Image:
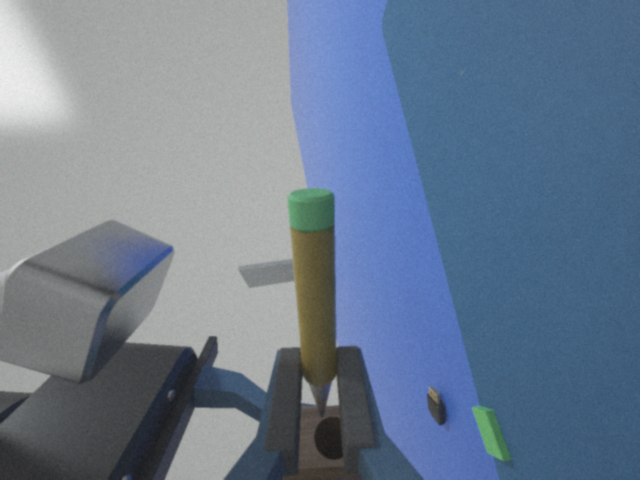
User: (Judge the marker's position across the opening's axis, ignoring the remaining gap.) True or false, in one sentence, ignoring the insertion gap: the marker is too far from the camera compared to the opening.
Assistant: True, it is too far from the camera.
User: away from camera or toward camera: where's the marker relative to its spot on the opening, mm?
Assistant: away from camera, 1.7 mm
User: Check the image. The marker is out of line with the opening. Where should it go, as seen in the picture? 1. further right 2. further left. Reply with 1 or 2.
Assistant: 1
